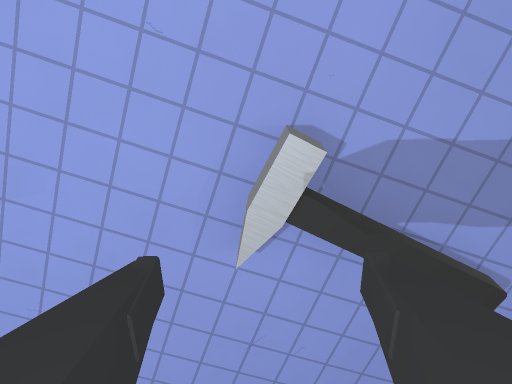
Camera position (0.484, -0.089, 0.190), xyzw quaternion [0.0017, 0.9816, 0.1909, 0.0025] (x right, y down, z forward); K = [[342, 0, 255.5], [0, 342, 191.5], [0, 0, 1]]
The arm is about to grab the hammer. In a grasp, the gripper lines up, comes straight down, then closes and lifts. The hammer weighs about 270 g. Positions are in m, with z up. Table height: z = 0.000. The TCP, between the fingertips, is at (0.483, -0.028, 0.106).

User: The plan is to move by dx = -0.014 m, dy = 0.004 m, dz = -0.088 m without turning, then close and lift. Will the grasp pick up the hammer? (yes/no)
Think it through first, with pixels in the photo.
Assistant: Open fingertips: (231, 184) and (341, 182)
Their height above the table: 0.017 m
Way in: clear.
The fingers overlap it by 0.004 m from their tips.
Width at the pads: 0.031 m
Once gripped, the pads press on it head-on.
Weight: about 270 g
Center of mass: (289, 197), 0.012 m horizontally from the middle of where it's gripped
The pads can hold that.
Answer: yes

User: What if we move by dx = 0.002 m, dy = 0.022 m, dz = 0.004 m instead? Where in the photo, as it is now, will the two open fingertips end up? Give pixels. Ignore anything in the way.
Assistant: (159, 342) and (349, 339)
